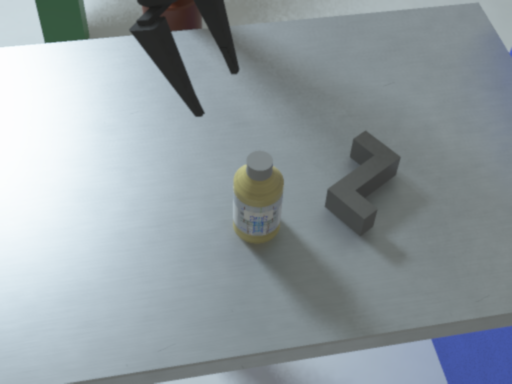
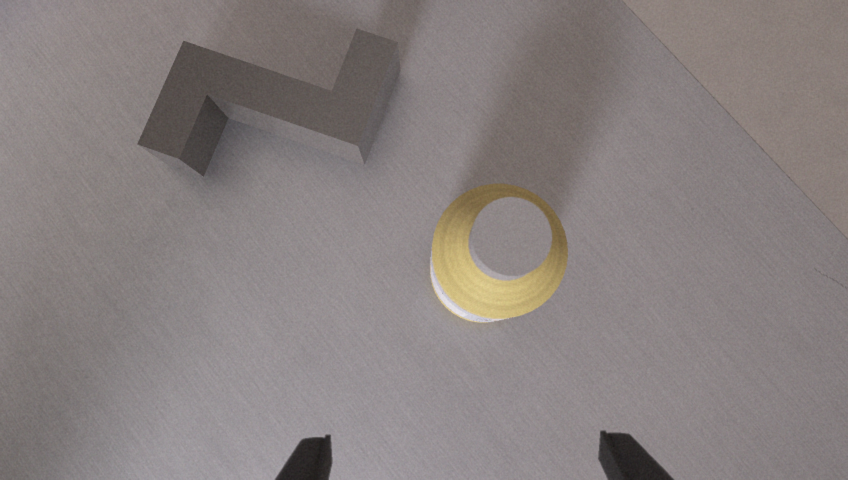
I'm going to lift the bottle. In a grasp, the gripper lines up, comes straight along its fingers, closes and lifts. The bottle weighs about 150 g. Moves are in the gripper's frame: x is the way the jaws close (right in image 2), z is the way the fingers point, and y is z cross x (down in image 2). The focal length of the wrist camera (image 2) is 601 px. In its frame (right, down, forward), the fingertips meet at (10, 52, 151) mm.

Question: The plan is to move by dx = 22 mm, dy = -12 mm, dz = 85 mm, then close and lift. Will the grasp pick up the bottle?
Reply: No
